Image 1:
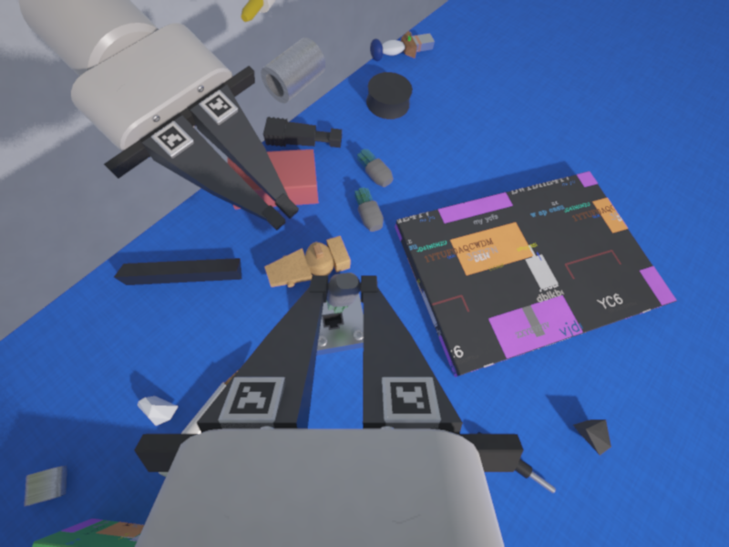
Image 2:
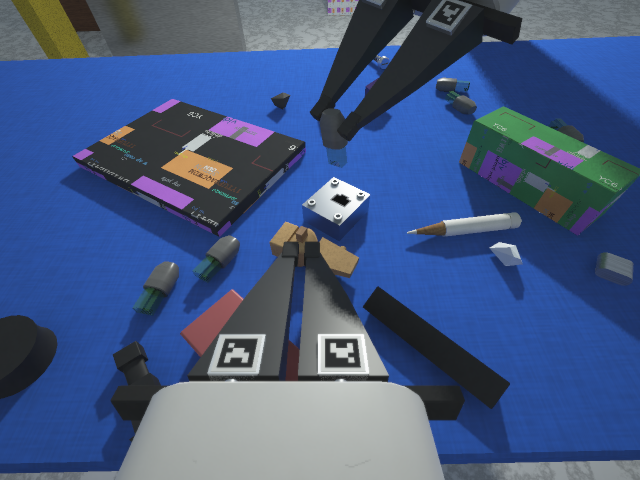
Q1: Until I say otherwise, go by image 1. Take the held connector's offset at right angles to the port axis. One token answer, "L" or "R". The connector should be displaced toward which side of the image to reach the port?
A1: L
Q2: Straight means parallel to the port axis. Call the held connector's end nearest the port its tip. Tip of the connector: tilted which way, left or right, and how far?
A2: 9° to the left
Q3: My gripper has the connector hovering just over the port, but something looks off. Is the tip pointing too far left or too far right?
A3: Too far left.
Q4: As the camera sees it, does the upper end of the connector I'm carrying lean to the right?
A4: Yes
